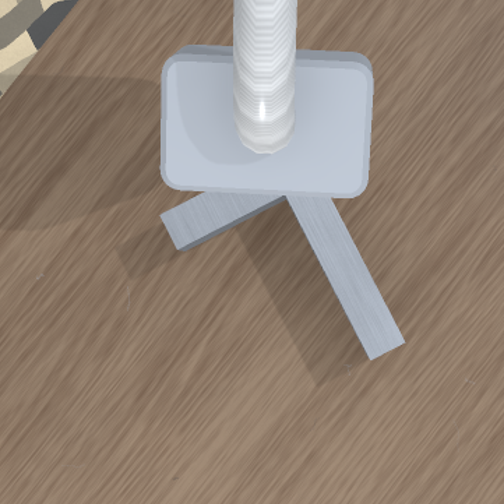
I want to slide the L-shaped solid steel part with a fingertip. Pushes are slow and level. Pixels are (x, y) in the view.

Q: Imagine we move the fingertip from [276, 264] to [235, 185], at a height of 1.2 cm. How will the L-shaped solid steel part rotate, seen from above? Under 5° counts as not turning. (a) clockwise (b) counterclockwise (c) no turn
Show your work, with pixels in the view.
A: In the view, it goes mostly up.
The center of mass is at [296, 236].
The push's line passes left of the center of mass.
Pushing up, left of the center of mass, turns it clockwise.
Answer: a
